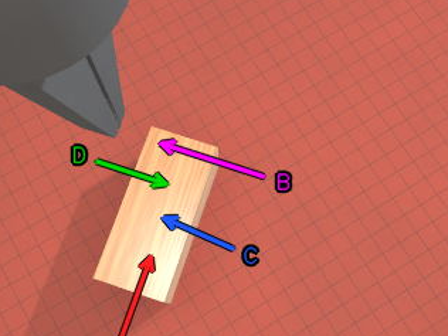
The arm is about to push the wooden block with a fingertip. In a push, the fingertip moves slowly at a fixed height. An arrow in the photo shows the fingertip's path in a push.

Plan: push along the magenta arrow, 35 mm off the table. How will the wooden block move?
It slides, and turns counterclockwise by about 35° (seen from above).
